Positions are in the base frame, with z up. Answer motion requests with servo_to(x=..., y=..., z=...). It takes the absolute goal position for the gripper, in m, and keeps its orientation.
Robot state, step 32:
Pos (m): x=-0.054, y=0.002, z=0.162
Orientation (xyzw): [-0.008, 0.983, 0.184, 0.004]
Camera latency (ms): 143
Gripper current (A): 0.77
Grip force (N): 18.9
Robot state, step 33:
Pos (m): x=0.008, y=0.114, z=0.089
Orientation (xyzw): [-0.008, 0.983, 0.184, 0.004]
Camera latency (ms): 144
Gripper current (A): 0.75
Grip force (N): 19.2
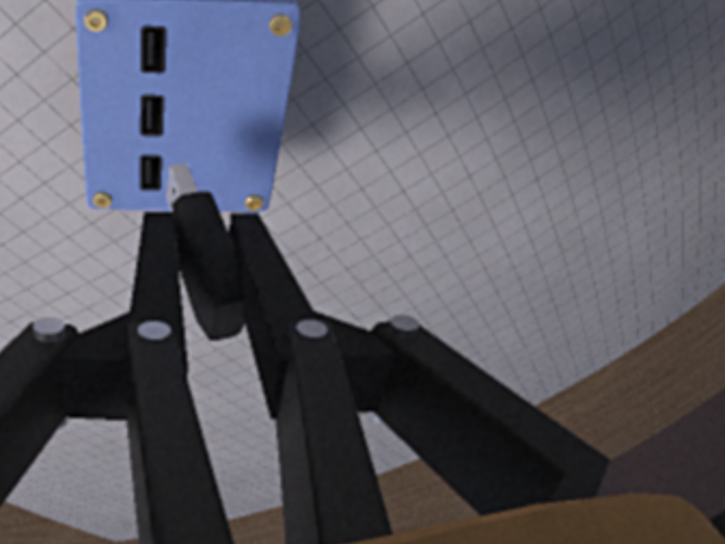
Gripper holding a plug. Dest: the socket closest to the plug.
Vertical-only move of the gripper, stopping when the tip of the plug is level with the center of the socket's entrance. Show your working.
Now at x=0.008, y=0.114, z=0.089
Move by x=0.000, y=0.000, z=-0.028
x: 0.008 + 0.000 = 0.008
y: 0.114 + 0.000 = 0.114
z: 0.089 - 0.028 = 0.061
So: servo_to(x=0.008, y=0.114, z=0.061)
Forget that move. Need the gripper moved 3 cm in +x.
servo_to(x=0.038, y=0.114, z=0.089)
